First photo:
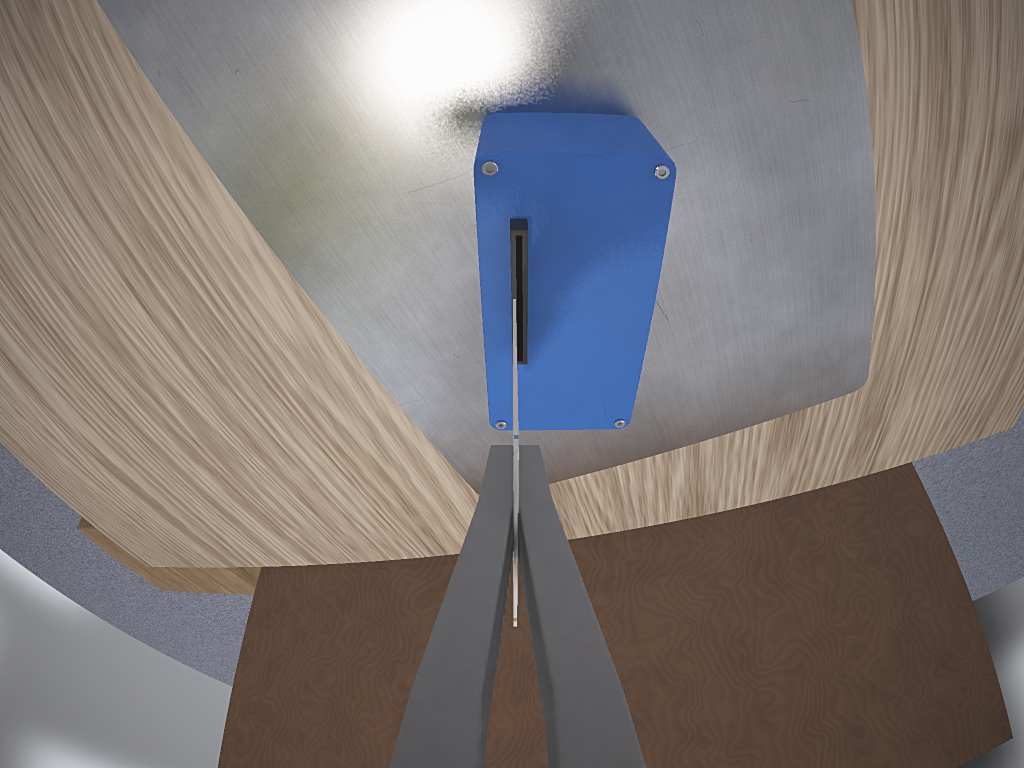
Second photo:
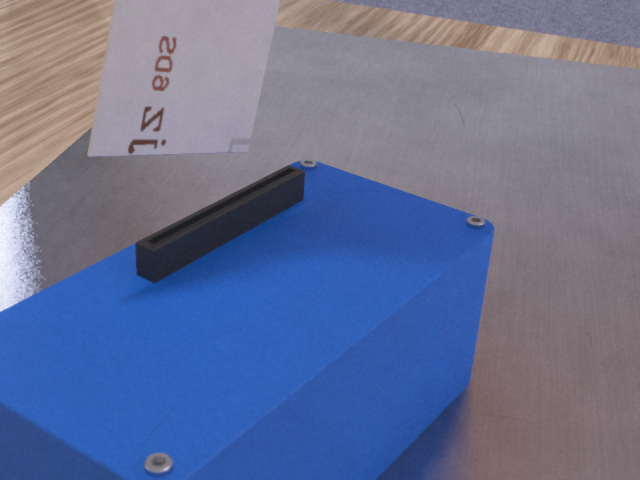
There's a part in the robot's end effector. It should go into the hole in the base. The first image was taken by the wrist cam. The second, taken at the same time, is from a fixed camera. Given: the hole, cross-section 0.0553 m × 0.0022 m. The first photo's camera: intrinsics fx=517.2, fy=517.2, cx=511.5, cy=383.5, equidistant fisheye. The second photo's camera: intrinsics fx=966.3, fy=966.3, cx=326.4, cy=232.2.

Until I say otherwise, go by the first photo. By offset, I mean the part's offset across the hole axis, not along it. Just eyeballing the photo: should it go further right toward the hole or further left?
It should go further right.

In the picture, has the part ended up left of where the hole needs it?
Yes

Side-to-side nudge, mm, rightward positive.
2.1 mm

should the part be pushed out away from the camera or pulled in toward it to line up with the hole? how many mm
pulled in toward the camera, 16.5 mm

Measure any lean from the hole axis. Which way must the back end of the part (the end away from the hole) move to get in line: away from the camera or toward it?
Away from the camera

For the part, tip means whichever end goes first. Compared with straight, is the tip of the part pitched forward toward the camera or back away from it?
The tip is pitched back away from the camera.
